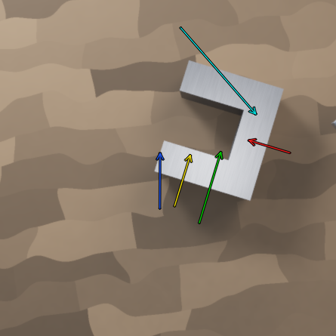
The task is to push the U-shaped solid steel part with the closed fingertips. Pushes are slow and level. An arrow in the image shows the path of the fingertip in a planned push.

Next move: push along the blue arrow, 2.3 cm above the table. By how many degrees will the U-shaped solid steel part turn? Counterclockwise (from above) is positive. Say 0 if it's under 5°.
-17

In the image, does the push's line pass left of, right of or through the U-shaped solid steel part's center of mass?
Left of it

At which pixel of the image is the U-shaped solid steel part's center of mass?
(225, 134)

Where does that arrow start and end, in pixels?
From (159, 208) to (160, 153)
